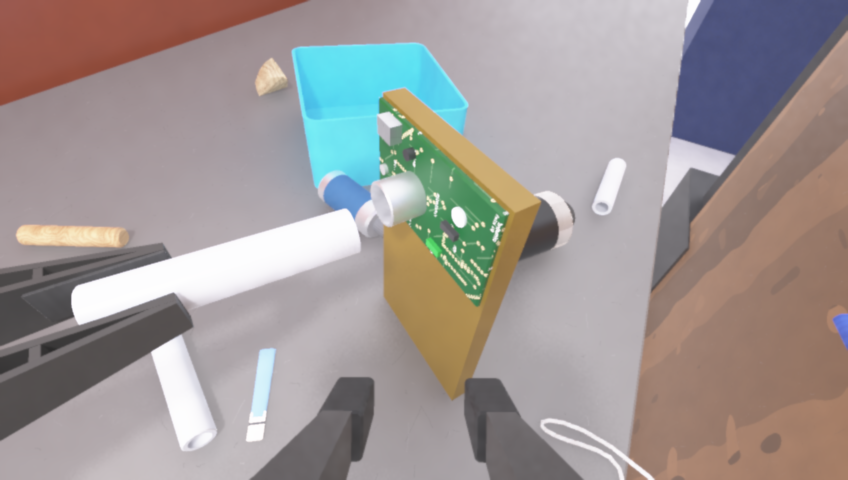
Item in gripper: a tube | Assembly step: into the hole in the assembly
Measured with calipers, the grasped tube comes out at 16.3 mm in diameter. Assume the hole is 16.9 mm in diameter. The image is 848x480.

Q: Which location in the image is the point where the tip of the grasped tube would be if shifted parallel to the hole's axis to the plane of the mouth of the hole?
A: [397, 214]
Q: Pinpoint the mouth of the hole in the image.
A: [381, 204]
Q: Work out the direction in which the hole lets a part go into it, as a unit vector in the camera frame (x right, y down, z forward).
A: [0.84, -0.35, 0.41]
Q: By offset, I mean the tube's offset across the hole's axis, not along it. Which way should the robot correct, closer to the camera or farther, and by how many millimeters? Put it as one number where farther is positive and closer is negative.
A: +14 mm
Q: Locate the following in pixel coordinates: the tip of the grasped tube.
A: [351, 230]
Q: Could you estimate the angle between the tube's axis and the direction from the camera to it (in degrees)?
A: 77
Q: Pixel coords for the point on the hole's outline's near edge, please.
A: [387, 202]
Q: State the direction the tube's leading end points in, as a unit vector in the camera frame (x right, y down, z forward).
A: [0.87, -0.31, 0.38]
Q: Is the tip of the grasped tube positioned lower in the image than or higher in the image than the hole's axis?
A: Lower
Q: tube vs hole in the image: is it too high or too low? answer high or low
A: low
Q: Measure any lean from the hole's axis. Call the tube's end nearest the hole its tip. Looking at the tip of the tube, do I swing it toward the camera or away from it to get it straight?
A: Away
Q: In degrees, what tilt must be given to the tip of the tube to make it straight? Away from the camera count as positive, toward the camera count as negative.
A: +2°
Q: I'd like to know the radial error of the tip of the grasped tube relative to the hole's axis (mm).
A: 15
